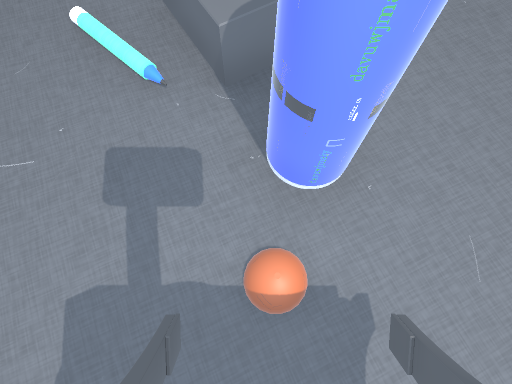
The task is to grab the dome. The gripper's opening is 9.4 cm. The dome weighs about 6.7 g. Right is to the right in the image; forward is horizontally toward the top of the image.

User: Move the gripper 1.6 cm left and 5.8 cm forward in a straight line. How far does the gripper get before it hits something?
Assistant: All the way
